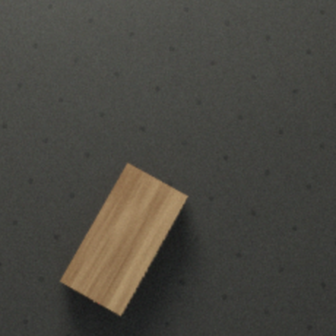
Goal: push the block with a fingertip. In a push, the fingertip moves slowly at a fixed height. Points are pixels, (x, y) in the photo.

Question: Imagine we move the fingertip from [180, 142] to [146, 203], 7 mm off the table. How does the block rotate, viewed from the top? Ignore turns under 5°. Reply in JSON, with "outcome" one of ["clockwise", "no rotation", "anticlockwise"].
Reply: {"outcome": "no rotation"}
